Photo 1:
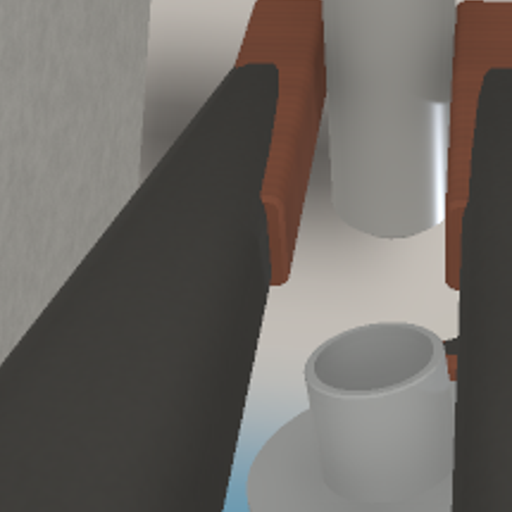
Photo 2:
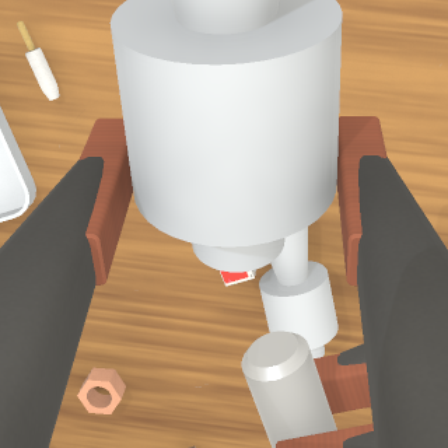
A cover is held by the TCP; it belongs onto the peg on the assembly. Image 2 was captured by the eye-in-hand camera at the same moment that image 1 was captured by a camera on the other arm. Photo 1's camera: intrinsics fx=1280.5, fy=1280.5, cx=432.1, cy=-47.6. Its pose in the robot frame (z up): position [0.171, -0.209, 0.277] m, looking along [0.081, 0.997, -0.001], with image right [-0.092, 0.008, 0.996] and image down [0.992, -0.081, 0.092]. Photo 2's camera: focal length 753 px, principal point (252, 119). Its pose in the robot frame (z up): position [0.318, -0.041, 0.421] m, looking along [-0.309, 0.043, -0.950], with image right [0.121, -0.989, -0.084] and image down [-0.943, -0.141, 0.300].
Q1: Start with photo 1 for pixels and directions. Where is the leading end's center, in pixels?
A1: (374, 357)
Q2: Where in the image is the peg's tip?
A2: (394, 208)
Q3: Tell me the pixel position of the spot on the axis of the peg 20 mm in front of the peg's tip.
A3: (396, 322)
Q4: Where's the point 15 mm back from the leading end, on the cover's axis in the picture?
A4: (389, 451)
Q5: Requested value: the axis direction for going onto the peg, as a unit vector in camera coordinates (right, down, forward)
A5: [0.00, -0.88, -0.47]
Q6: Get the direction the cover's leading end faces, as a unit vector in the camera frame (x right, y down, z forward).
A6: [-0.14, -0.97, -0.21]
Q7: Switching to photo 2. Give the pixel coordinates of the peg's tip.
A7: (272, 348)
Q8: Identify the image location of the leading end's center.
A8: (238, 241)
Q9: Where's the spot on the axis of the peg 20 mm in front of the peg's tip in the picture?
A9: (246, 275)
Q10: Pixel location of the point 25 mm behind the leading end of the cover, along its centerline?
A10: (233, 144)
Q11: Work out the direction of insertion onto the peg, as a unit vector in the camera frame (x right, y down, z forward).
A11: [0.29, 0.89, 0.35]
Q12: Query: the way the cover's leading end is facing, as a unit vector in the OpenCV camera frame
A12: [0.03, 0.86, 0.51]
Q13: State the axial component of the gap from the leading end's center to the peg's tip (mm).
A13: 26.6 mm
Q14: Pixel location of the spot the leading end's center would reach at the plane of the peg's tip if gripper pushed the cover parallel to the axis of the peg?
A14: (273, 339)
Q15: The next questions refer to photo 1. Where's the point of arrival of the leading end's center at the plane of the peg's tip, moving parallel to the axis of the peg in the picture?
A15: (368, 208)
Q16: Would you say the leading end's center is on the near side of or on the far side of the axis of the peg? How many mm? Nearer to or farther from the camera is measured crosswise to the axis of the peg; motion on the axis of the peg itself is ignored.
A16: Far side, 0.3 mm
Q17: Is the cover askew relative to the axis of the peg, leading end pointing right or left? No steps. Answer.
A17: Left
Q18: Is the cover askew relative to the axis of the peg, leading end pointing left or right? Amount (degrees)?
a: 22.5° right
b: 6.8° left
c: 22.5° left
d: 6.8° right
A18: b
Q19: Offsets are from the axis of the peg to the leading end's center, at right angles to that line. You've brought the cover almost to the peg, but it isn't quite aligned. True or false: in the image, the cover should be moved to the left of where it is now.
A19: False
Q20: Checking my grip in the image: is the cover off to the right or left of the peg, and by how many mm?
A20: Left, 3.3 mm
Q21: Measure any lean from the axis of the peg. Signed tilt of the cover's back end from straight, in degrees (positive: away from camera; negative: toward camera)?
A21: -16.4°
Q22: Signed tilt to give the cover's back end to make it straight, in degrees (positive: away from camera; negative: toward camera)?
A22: +16.4°
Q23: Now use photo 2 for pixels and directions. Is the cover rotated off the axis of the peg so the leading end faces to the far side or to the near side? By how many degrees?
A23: Far side, 12.4°
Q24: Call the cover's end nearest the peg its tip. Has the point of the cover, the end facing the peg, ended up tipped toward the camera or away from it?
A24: Away from it
